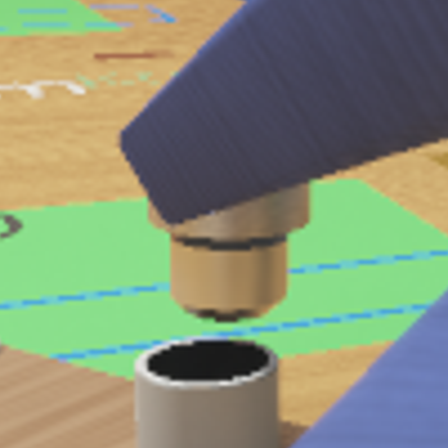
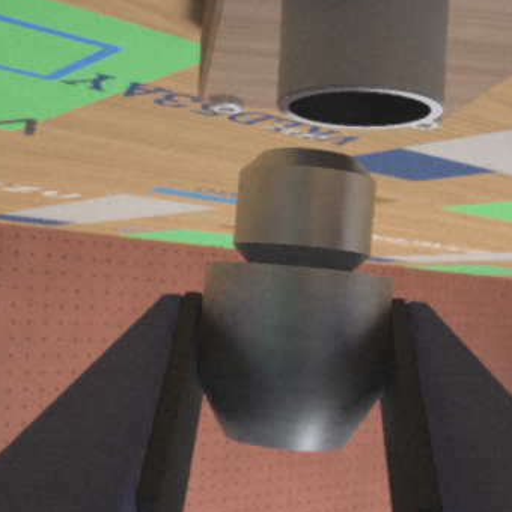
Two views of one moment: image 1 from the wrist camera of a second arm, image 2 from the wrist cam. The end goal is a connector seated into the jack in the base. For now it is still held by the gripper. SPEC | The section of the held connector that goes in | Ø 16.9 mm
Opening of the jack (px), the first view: [207, 361]
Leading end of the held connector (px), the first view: [228, 310]
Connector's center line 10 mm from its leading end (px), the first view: [229, 245]
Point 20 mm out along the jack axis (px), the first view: [206, 230]
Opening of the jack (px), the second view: [359, 110]
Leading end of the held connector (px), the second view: [309, 157]
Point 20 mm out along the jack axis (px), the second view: [351, 273]
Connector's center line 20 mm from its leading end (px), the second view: [294, 320]
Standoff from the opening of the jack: 6.1 mm
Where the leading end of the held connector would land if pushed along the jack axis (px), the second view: [312, 108]
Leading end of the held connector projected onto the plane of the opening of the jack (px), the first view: [228, 348]
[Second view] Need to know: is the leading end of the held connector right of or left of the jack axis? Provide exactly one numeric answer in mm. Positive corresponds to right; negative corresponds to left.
-5.8
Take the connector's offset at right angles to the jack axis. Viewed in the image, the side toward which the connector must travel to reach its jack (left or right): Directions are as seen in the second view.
Right
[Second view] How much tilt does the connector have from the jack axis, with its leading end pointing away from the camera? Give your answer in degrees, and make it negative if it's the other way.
0
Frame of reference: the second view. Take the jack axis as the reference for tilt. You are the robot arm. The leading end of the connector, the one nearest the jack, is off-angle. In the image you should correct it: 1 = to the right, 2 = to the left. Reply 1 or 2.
2
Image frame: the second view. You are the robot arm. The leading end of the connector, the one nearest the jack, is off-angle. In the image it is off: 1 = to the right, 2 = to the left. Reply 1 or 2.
1
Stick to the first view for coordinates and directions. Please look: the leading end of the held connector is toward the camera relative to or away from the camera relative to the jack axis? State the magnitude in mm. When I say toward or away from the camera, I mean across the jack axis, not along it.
4.9 mm away
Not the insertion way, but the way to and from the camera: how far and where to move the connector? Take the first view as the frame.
4.9 mm closer to the camera
